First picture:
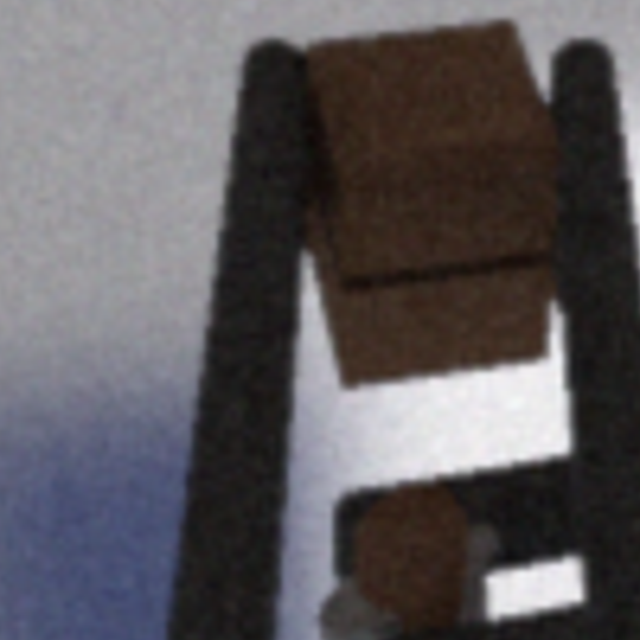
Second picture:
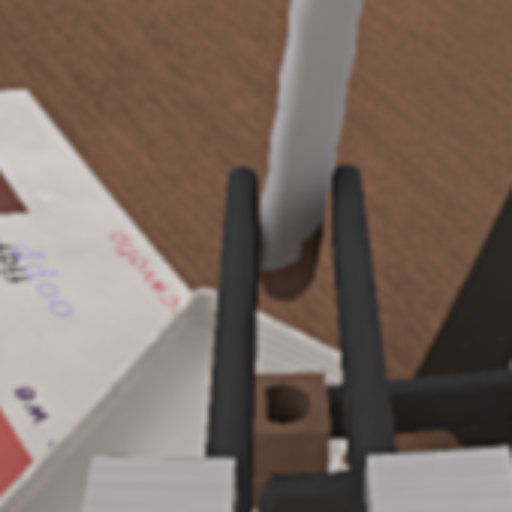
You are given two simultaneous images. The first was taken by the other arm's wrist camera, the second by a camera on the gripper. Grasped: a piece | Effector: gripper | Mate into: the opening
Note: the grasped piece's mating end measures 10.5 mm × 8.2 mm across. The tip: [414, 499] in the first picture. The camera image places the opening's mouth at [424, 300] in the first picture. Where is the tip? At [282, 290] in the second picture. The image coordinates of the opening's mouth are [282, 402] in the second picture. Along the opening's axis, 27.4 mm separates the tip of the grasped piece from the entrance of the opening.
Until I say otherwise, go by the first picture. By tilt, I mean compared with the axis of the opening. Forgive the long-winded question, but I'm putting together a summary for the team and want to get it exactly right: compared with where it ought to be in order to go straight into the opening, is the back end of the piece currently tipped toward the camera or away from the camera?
Toward
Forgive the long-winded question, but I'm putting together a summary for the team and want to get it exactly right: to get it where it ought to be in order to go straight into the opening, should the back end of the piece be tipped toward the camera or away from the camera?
Away
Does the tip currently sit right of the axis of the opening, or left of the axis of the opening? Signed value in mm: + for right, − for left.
-0.1
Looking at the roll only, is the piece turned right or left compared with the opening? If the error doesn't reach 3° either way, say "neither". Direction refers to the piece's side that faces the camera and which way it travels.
Right
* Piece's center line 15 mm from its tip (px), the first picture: [407, 607]
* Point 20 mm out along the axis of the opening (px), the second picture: [282, 322]
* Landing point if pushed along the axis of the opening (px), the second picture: [282, 402]
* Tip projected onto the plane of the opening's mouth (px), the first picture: [423, 299]
